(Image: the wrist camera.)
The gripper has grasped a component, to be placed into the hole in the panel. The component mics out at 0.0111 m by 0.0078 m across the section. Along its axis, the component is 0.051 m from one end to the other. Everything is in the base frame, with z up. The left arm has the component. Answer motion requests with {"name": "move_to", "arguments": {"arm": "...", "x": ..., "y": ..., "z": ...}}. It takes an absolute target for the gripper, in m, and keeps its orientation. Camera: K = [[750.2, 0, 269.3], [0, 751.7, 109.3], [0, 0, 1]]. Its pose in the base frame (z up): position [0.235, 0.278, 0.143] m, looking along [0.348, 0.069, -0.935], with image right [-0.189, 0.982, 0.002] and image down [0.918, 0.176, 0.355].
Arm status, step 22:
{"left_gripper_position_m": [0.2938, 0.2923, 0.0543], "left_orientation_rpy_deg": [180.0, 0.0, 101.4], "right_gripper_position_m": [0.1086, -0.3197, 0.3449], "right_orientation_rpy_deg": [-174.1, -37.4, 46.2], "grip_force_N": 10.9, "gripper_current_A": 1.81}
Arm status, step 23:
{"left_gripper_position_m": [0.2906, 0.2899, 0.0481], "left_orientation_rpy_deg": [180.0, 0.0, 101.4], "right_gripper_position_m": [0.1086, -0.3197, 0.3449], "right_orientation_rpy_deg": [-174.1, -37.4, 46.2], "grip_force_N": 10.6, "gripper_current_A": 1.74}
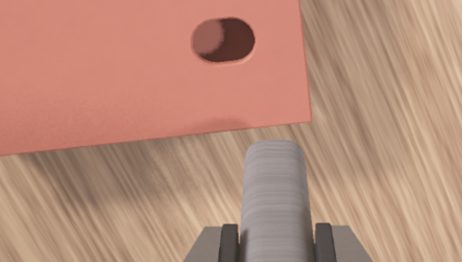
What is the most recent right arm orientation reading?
[-174.1, -37.4, 46.2]
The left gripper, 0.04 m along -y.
{"name": "move_to", "arguments": {"arm": "left", "x": 0.2906, "y": 0.2499, "z": 0.0481}}
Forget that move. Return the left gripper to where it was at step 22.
{"name": "move_to", "arguments": {"arm": "left", "x": 0.2938, "y": 0.2923, "z": 0.0543}}
